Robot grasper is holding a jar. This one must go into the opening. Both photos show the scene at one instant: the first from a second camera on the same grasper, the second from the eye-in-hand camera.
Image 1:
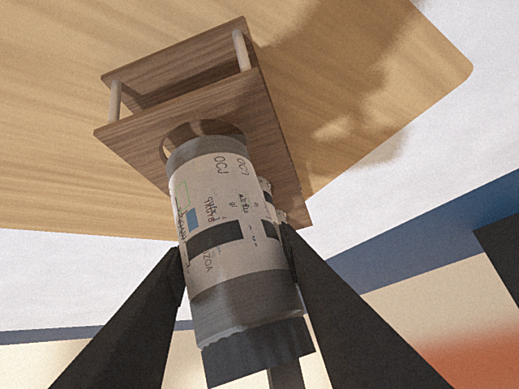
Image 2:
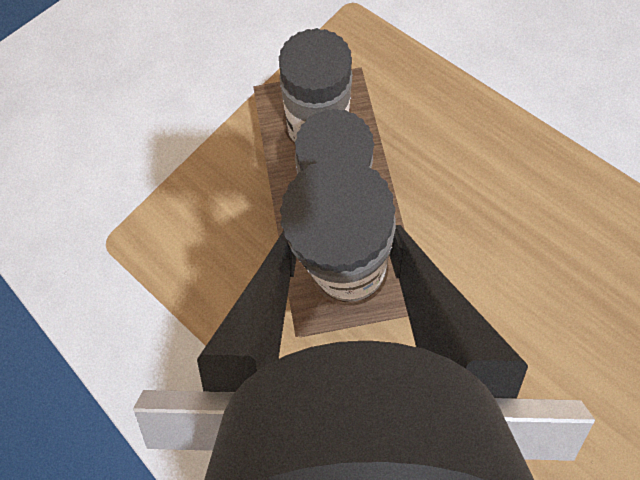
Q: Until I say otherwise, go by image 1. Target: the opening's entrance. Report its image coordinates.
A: (206, 151)
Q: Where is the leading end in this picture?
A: (207, 161)
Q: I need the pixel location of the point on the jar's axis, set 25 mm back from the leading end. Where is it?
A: (218, 202)
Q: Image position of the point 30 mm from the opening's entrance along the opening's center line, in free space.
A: (212, 200)
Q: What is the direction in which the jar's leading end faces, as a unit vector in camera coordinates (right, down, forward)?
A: [-0.29, -0.82, 0.49]
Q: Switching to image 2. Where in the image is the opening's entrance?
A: (349, 266)
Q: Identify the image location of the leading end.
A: (349, 266)
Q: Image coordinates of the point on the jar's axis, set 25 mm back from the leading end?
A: (347, 256)
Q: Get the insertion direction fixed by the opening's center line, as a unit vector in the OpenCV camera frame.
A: [0.02, 0.26, 0.96]
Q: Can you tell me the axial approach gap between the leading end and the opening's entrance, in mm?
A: 7.7 mm
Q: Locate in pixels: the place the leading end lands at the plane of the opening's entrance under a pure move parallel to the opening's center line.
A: (348, 268)
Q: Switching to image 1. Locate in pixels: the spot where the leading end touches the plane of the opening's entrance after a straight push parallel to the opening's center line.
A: (206, 150)
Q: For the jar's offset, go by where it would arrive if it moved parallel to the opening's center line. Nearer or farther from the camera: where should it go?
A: farther
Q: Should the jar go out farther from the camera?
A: Yes
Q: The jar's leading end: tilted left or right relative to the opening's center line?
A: left
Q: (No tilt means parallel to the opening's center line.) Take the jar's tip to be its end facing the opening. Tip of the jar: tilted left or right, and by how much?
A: Left by 6.4°
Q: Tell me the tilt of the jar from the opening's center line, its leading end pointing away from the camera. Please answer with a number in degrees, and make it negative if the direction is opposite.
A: 0.6
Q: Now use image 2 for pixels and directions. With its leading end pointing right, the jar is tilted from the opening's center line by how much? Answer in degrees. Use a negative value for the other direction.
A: 6.4
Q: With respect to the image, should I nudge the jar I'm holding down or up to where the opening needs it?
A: up
